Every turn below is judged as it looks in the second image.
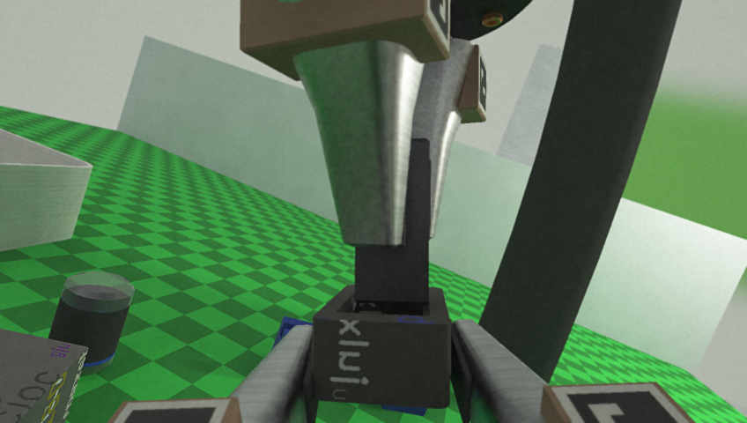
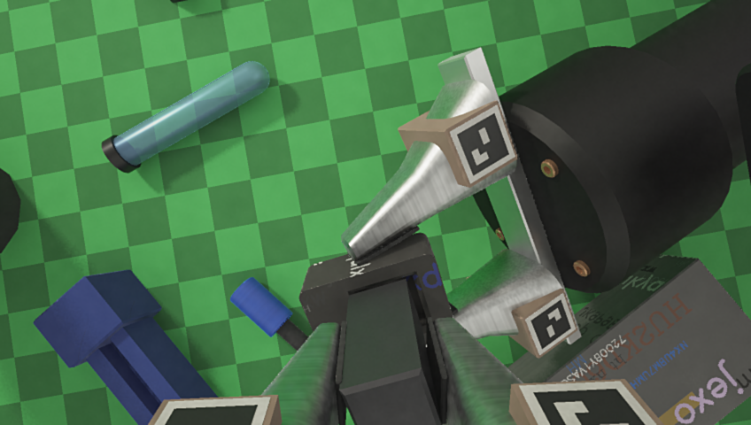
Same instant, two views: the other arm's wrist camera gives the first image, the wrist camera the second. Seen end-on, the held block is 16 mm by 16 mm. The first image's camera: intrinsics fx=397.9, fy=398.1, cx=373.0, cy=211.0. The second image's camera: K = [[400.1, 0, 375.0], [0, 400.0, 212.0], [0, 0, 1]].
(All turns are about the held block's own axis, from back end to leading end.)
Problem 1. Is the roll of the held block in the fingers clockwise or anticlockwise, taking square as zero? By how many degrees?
16 degrees anticlockwise
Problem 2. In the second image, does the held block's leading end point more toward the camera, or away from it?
Away
